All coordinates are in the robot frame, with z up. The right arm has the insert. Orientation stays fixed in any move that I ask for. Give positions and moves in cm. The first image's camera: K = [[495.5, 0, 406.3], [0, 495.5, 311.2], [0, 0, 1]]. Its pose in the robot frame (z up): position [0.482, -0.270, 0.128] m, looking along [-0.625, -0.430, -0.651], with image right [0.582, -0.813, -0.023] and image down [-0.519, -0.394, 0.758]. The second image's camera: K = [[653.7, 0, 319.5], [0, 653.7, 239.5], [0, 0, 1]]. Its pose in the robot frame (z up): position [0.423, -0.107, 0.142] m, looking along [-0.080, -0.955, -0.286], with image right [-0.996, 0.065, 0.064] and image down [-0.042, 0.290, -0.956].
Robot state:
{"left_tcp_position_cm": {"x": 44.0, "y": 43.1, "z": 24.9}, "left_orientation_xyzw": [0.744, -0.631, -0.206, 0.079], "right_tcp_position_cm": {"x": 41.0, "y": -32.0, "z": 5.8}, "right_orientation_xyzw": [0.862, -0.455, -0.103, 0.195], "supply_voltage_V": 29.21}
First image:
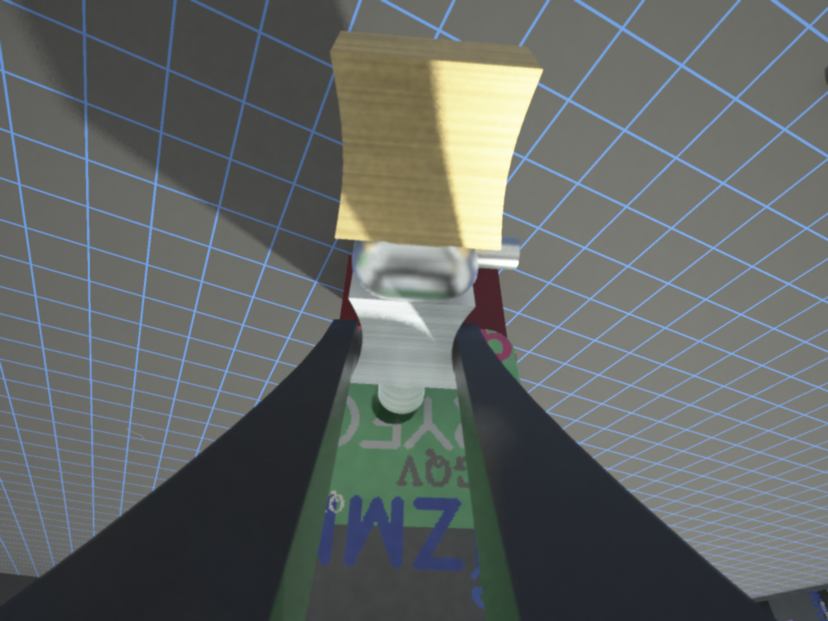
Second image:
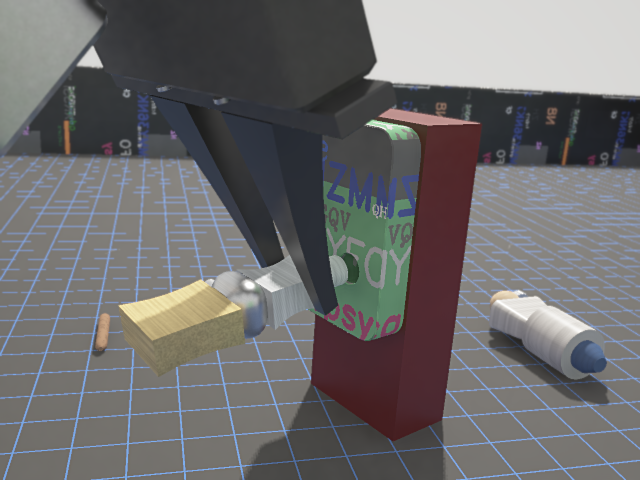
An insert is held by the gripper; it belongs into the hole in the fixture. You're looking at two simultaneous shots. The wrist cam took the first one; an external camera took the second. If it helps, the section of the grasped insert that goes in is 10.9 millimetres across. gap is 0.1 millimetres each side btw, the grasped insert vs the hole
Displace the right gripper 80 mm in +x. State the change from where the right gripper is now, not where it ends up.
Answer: {"x": 8.0, "y": 0.0, "z": 0.0}
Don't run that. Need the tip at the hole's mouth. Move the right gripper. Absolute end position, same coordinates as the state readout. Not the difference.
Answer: {"x": 40.7, "y": -32.1, "z": 5.8}
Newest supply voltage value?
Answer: 29.21 V
